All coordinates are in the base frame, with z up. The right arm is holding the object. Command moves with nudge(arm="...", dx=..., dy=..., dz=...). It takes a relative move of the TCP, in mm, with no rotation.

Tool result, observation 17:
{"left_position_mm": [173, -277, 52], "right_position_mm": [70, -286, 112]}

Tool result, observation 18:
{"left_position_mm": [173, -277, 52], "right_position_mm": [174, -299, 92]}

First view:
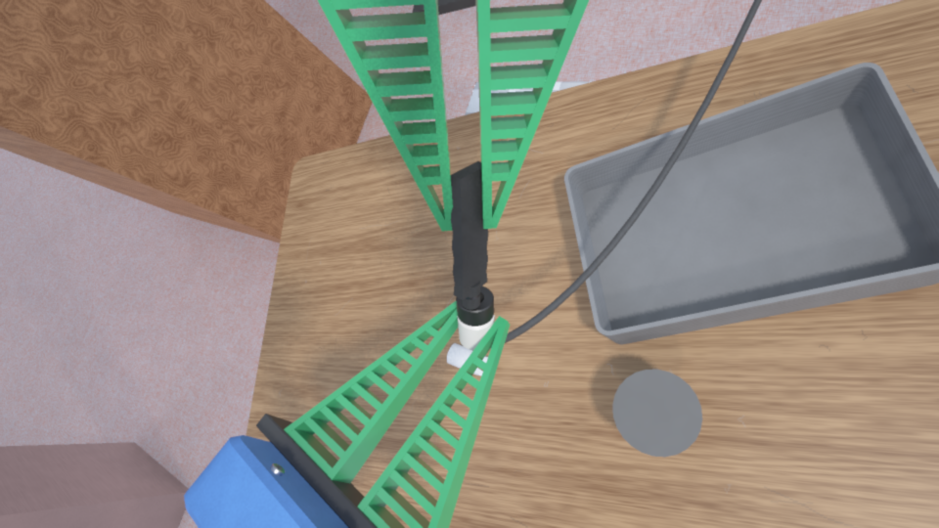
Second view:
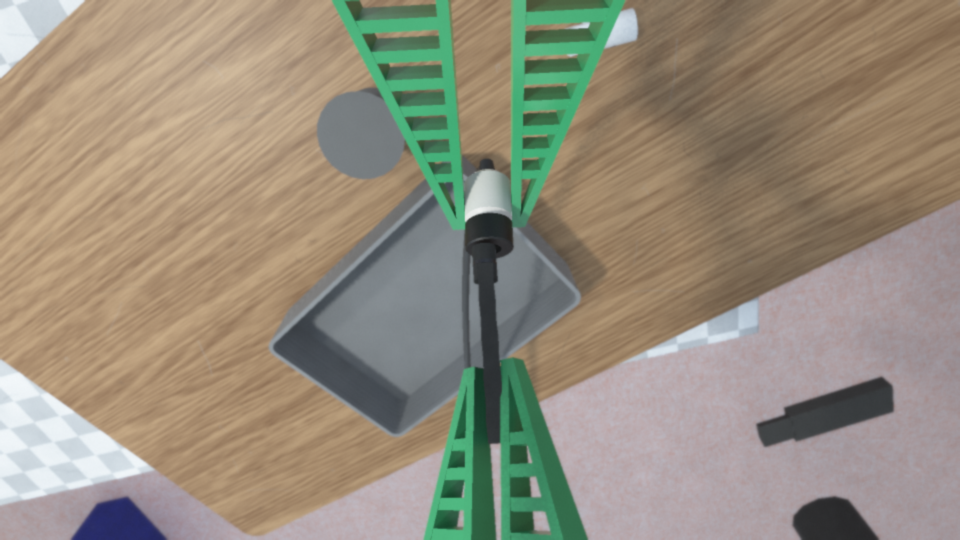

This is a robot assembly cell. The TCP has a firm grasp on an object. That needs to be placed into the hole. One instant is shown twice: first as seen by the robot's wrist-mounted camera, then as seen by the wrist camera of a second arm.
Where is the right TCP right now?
[174, -299, 92]
